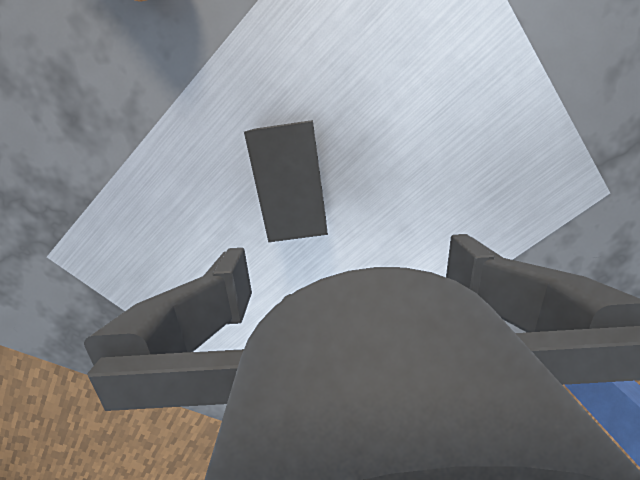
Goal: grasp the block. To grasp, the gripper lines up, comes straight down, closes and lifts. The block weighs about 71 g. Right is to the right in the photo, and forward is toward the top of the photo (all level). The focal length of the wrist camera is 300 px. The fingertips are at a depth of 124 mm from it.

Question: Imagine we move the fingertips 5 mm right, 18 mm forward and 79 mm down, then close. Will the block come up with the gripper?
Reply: No

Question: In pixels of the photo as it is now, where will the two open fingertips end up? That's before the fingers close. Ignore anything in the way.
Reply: (278, 184) and (408, 176)

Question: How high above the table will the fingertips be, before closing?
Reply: 16 mm
